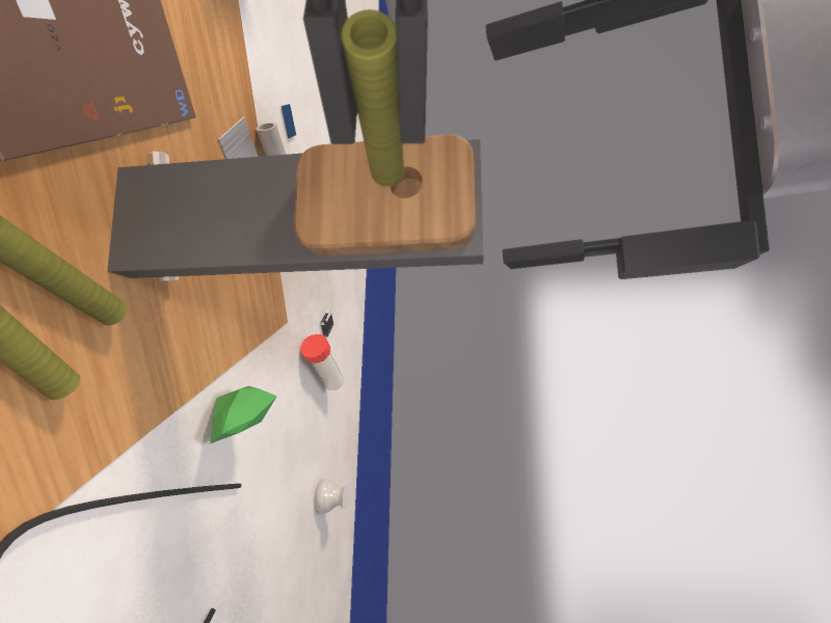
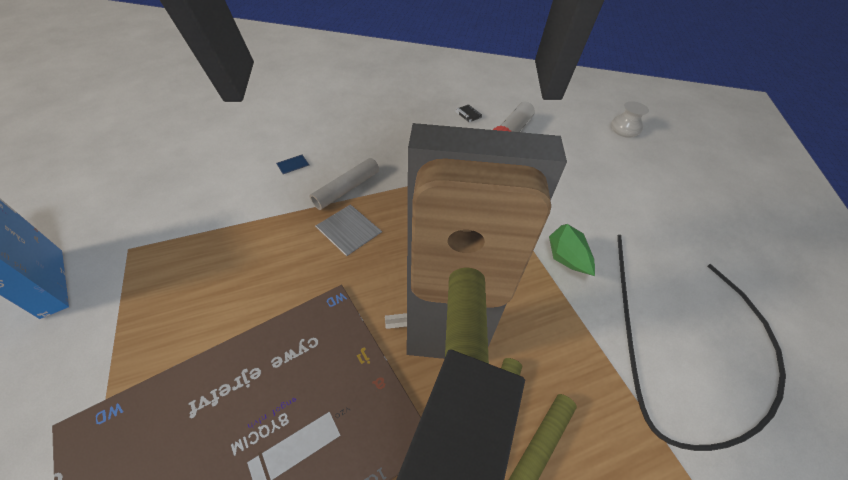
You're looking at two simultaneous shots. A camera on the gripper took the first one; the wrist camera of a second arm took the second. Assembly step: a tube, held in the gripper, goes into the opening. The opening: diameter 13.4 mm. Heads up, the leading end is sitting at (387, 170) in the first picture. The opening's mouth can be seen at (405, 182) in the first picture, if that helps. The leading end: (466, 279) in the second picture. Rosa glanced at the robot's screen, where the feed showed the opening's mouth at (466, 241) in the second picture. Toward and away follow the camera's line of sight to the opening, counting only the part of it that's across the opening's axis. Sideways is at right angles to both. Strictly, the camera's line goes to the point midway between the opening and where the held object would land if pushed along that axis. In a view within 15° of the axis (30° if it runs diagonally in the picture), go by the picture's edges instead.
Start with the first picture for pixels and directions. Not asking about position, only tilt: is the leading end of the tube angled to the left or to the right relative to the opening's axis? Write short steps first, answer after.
Leading end at (387, 170)
50 mm back along its center line: (375, 80)
If it were straight, that would be at (349, 82)
The difference has a component of 24.9 px to the right
At about 3.85 px/mm, that's 24.9 / 3.85 = 6.5 mm
Its rear end leans asin(6.5 / 50) = 7° that way, so its leading end points to the left
Final answer: left
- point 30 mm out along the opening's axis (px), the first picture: (391, 143)
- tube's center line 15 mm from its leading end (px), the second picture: (466, 315)
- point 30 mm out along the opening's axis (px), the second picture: (464, 316)
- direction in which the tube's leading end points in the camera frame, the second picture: [0.09, -0.68, 0.73]
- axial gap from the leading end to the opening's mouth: 13.2 mm
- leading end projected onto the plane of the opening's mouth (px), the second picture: (467, 250)
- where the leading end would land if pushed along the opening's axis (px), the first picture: (394, 185)
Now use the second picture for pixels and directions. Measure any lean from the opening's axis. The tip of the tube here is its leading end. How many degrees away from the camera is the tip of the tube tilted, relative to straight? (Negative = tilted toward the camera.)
8°
